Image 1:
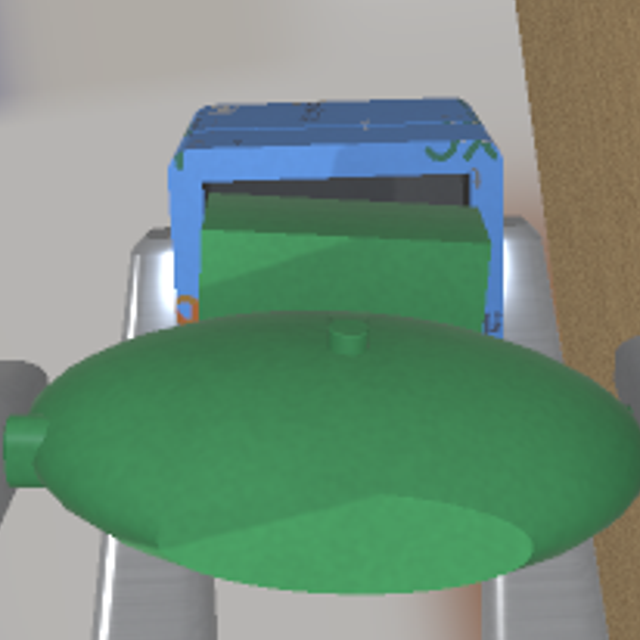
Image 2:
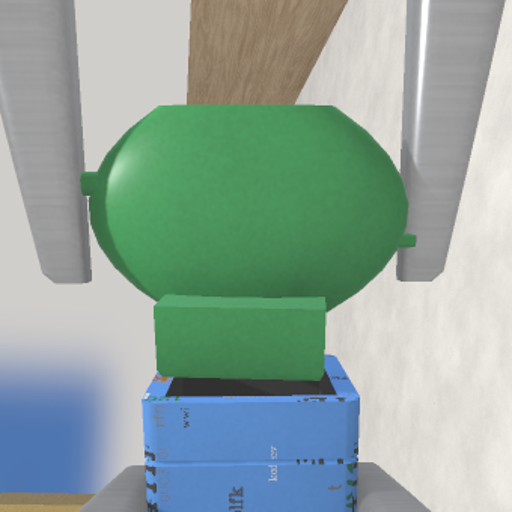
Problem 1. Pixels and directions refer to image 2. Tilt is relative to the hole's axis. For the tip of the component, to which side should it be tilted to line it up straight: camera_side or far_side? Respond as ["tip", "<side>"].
["tip", "camera_side"]
